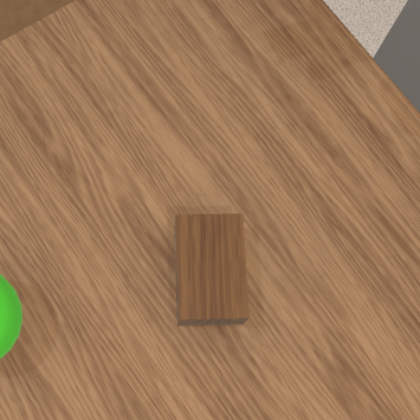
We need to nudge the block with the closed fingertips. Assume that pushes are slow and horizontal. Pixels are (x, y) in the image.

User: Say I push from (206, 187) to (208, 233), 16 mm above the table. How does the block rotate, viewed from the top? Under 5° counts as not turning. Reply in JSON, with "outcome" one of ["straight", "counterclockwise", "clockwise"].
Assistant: {"outcome": "straight"}
